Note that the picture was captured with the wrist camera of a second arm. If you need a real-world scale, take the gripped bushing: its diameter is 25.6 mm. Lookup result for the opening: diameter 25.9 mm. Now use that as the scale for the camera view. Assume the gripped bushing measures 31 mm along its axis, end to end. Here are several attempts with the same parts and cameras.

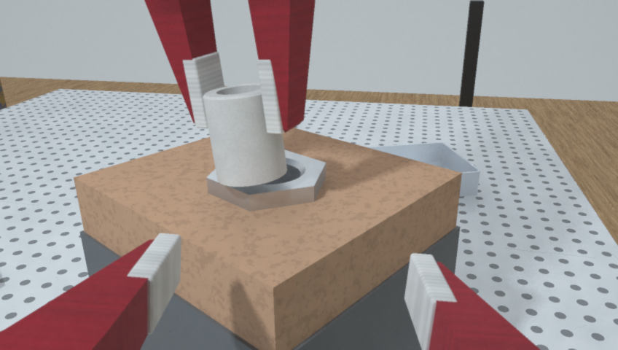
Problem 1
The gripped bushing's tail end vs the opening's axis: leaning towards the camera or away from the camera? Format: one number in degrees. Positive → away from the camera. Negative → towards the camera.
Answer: 4

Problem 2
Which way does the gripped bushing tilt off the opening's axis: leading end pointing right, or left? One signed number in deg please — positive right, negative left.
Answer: 5

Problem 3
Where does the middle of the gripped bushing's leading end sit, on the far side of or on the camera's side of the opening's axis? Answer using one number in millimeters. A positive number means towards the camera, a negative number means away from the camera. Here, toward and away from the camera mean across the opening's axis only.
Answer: 15.5
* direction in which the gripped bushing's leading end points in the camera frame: [0.11, 0.94, 0.33]

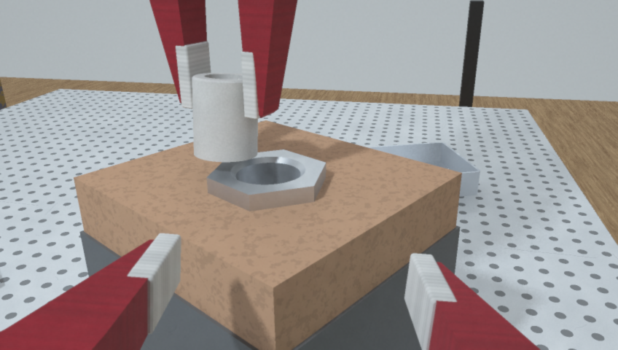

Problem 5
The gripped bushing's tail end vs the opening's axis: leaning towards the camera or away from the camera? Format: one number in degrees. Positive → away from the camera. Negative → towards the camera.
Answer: 5

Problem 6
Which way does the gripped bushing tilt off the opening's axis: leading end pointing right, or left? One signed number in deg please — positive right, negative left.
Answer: -4

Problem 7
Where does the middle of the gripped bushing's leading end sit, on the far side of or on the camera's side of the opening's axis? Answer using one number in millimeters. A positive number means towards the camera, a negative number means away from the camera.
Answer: -9.3
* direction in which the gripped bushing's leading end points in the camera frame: [-0.04, 0.95, 0.30]

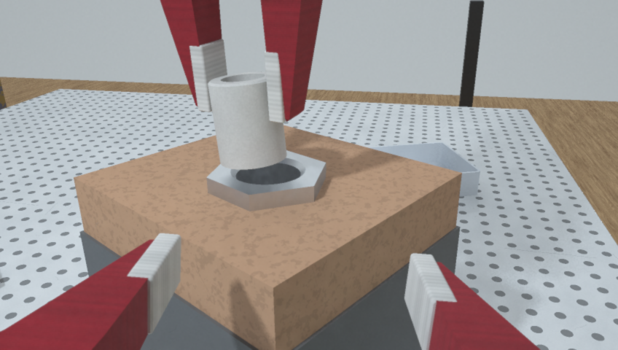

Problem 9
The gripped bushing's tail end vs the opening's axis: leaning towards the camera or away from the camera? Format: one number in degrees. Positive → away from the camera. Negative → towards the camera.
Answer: 3

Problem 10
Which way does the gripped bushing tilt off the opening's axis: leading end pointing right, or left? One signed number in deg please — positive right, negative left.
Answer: 5

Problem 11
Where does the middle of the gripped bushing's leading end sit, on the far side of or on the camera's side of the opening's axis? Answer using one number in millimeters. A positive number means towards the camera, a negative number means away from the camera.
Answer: 4.1
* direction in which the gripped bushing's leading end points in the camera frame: [0.09, 0.94, 0.34]

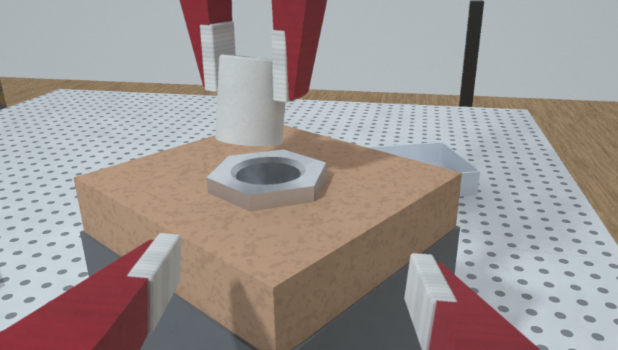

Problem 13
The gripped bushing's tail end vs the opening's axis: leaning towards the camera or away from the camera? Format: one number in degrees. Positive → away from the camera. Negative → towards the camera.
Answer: 9

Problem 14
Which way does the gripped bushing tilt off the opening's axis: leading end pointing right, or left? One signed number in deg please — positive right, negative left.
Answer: -7

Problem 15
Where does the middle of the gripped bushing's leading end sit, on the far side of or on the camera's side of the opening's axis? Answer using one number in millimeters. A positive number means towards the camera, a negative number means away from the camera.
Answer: 1.5
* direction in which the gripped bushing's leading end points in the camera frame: [-0.09, 0.97, 0.22]

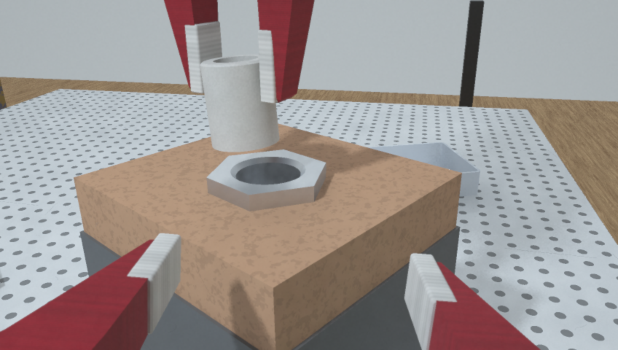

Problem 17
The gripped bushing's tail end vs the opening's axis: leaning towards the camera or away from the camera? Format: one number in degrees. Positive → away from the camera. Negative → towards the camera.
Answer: 3

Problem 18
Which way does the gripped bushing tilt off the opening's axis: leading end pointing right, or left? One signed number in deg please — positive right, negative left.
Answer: 4

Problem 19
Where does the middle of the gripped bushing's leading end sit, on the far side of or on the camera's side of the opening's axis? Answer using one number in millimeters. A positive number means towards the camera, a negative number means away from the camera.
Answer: 3.3
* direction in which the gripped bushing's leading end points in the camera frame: [0.08, 0.94, 0.34]

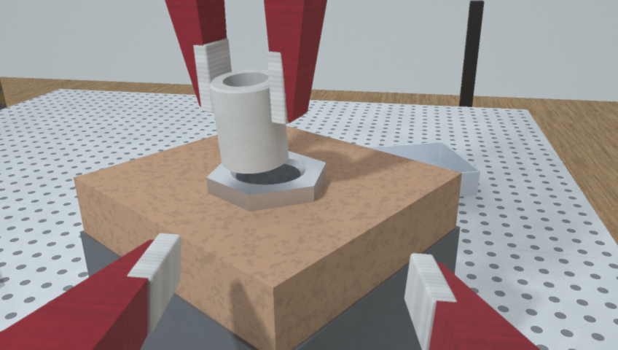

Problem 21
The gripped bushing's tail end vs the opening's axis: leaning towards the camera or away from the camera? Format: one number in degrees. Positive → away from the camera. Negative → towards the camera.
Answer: -5

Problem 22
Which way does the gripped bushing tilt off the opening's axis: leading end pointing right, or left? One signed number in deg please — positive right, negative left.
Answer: 4

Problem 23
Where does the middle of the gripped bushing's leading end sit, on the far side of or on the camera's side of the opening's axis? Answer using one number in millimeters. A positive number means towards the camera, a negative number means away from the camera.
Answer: 5.6
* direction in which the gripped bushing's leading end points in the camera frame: [0.06, 0.88, 0.47]
